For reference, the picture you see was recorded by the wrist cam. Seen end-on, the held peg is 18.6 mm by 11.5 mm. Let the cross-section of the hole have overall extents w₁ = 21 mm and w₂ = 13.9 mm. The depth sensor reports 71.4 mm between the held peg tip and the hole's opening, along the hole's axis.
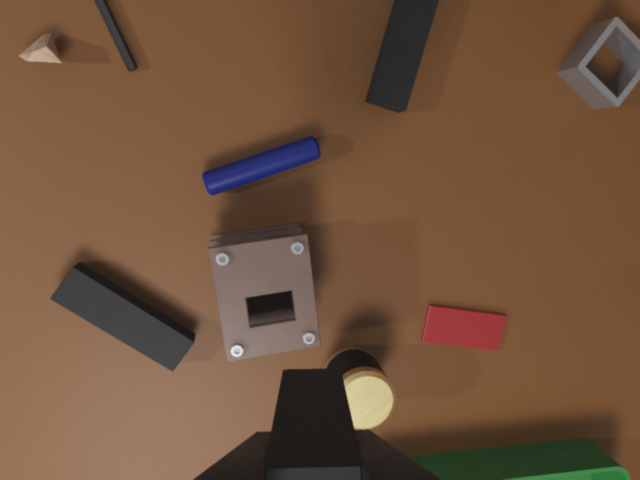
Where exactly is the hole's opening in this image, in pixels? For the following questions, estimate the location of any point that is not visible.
[271, 308]
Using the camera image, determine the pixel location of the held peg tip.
[312, 386]
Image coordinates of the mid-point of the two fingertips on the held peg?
[313, 440]
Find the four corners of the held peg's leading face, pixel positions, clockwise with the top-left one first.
[284, 370], [339, 369], [339, 402], [284, 403]
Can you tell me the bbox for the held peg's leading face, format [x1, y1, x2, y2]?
[284, 369, 339, 403]
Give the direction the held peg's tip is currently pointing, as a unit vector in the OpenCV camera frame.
[-0.02, -0.02, 1.00]
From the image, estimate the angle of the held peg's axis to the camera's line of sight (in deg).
17°
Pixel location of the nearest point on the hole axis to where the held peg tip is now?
[287, 377]
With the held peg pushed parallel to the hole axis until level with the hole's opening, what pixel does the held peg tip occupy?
[289, 315]
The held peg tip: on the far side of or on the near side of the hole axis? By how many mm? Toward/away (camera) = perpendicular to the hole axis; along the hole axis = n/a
Far side, 5.4 mm
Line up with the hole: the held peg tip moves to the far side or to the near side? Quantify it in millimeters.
Near side, 5.4 mm
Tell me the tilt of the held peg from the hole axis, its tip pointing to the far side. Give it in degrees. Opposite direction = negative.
11
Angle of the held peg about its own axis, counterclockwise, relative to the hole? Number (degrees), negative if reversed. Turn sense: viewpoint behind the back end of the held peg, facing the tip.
-7
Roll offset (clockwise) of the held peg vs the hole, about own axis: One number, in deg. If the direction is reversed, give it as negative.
7
